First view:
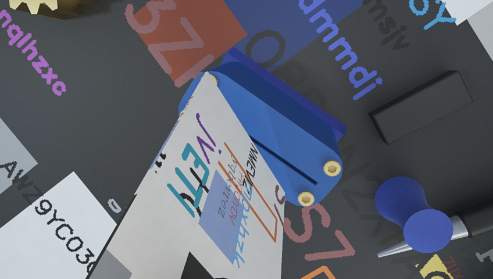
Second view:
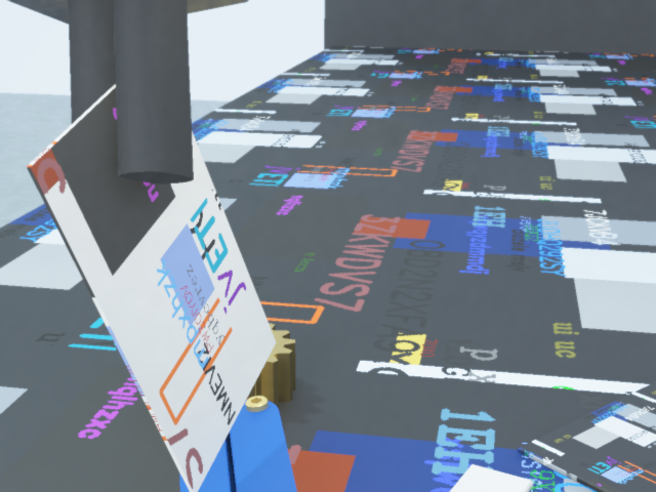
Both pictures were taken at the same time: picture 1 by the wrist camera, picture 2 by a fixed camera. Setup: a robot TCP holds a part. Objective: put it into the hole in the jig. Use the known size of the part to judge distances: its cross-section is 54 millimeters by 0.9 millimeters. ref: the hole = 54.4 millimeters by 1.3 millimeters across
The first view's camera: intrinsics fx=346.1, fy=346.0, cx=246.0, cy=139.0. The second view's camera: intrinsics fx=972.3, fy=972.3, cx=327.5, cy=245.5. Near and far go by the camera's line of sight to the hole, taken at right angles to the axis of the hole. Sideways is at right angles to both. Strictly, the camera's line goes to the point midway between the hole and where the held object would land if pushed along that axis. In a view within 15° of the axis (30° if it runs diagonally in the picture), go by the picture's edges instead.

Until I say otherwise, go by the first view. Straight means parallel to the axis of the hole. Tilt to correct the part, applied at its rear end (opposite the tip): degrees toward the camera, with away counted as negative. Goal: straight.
13°

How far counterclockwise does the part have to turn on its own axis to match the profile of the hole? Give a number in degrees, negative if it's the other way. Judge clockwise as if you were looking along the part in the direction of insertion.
29

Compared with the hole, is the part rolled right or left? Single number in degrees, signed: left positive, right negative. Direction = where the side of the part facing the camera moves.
-29

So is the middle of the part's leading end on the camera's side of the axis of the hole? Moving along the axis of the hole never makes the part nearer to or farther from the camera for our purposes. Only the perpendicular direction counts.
yes

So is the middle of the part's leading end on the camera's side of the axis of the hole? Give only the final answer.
yes

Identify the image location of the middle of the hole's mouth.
(257, 143)

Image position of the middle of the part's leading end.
(249, 138)

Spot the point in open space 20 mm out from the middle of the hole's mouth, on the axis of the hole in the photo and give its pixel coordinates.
(249, 162)

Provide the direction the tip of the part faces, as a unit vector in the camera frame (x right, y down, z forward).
[0.13, -0.55, 0.83]

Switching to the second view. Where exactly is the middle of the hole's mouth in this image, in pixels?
(230, 463)

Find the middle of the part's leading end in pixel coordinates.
(237, 413)

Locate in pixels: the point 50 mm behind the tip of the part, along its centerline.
(163, 246)

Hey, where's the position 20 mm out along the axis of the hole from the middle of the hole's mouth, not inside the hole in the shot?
(218, 390)

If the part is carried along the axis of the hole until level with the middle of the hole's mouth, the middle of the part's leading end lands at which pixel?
(244, 452)

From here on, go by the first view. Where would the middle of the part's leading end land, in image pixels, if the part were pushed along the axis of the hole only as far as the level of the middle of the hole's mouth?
(253, 129)
